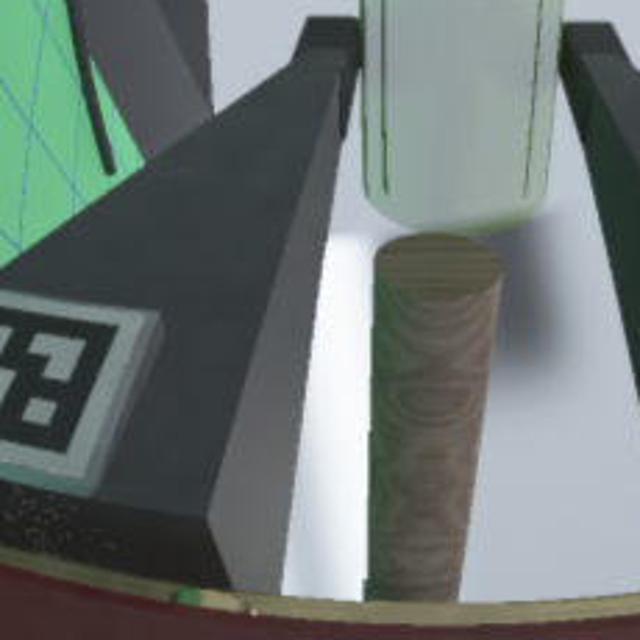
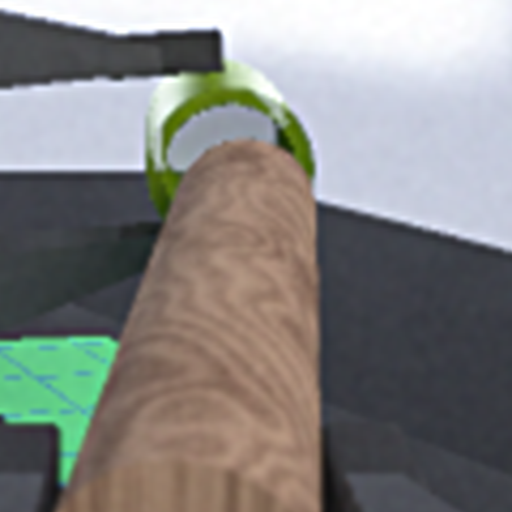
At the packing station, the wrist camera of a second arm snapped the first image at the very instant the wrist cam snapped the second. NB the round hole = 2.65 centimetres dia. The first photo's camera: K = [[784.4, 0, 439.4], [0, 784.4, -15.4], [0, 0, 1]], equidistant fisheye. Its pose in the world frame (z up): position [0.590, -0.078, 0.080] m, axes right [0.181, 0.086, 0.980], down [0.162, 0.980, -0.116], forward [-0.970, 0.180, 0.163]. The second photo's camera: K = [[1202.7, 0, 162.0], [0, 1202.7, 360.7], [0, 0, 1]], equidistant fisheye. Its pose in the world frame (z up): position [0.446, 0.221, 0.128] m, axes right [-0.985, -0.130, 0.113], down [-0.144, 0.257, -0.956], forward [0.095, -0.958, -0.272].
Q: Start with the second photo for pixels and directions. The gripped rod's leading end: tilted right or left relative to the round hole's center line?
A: right
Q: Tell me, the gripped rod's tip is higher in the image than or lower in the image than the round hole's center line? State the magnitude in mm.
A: 2.6 mm lower
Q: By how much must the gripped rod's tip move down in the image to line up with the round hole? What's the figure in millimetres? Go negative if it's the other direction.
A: -2.6
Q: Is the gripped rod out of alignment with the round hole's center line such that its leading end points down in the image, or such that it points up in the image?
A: up
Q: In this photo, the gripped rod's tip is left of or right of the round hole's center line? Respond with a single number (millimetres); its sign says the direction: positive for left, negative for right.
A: -1.3
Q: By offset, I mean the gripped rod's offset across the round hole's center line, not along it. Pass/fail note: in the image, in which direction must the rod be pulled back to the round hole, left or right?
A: Left
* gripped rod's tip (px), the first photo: (437, 263)
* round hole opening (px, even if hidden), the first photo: (455, 182)
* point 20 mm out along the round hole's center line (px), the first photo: (451, 266)
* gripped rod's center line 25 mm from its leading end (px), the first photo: (430, 361)
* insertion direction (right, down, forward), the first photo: [0.02, -0.95, -0.32]
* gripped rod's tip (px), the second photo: (245, 206)
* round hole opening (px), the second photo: (230, 170)
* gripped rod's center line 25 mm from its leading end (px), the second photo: (238, 249)
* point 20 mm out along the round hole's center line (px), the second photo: (238, 192)
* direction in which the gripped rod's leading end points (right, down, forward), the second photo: [0.11, -0.40, 0.91]
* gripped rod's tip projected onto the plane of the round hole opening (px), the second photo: (237, 183)
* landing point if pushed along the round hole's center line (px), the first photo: (440, 178)
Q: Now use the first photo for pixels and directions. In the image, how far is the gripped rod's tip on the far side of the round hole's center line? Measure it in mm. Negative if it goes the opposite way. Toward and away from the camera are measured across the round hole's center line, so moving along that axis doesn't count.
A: 1.1
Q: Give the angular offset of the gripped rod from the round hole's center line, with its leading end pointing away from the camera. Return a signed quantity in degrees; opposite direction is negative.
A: 8
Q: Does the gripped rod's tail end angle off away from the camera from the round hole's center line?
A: no
